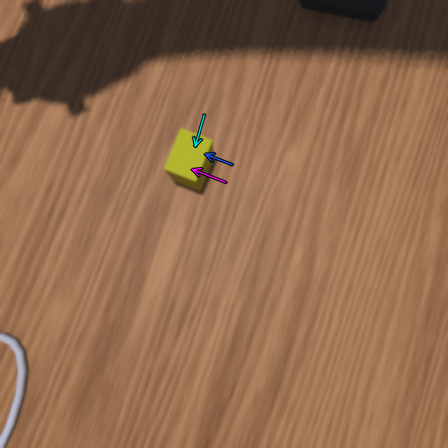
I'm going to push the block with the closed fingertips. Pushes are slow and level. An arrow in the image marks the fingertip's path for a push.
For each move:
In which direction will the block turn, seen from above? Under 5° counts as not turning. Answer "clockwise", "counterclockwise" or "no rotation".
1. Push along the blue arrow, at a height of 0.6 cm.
counterclockwise
